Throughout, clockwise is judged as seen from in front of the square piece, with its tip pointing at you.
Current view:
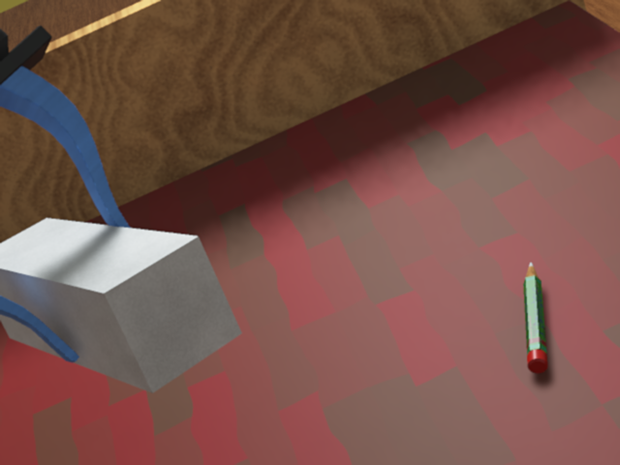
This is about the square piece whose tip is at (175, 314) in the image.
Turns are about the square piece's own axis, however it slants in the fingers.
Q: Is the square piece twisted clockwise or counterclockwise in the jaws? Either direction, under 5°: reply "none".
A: Clockwise
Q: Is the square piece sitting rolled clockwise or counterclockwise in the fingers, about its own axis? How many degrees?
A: Clockwise, 16.1°
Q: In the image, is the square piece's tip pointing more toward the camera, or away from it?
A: Toward
